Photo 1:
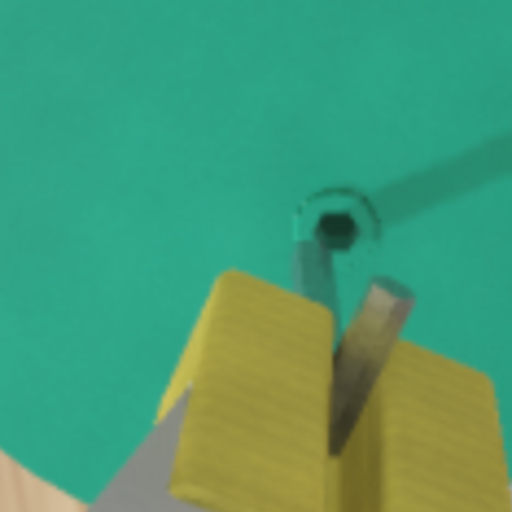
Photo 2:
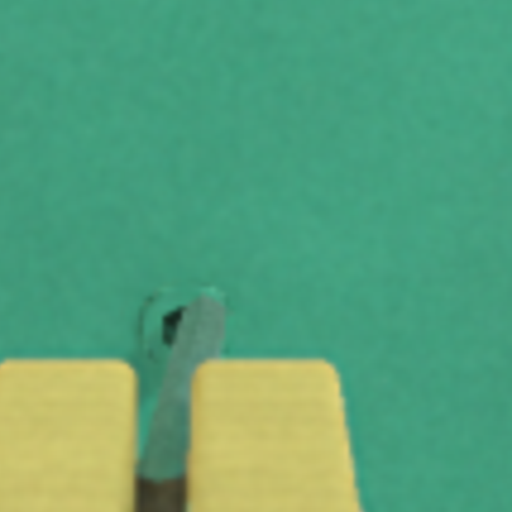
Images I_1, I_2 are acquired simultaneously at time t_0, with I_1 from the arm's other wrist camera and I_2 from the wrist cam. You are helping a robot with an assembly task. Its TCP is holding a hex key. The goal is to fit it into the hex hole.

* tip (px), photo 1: (311, 255)
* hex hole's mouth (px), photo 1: (336, 231)
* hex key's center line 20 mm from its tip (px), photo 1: (320, 339)
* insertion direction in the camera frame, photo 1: [0.00, -0.21, 0.98]
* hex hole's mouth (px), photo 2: (187, 330)
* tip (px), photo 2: (205, 316)
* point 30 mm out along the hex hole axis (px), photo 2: (181, 475)
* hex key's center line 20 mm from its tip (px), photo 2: (182, 406)
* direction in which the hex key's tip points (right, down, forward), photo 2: [0.08, -0.21, 0.97]
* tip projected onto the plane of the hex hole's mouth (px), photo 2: (205, 304)
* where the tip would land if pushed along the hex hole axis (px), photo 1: (312, 245)

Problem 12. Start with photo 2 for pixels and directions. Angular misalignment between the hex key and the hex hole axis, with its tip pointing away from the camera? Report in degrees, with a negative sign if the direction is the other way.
0.0

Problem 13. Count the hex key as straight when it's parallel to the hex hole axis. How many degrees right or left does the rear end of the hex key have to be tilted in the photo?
4.8° right.

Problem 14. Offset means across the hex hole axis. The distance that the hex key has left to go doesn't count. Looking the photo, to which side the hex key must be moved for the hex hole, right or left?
Left

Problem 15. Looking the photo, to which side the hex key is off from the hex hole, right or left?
Right

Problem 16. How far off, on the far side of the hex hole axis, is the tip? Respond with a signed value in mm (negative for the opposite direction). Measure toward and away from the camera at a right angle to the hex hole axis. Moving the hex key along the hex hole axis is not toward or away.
-2

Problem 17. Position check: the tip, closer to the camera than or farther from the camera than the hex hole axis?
closer

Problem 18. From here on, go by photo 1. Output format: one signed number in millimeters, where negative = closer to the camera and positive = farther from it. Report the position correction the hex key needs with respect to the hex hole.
-2

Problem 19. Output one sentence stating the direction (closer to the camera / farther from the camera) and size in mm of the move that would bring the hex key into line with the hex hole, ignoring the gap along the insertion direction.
Move it 2 mm closer to the camera.
